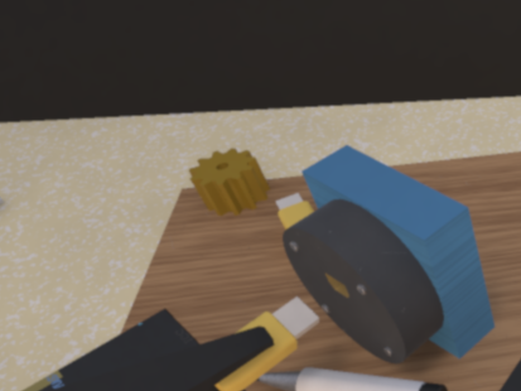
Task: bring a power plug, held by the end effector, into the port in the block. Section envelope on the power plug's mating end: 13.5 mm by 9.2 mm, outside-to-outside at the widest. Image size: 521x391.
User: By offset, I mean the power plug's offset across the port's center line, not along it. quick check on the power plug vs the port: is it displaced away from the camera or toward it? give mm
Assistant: away from the camera, 5.0 mm
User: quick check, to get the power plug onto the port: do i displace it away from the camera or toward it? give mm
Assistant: toward the camera, 5.0 mm
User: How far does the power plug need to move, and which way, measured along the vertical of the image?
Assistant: 1.0 mm toward the top
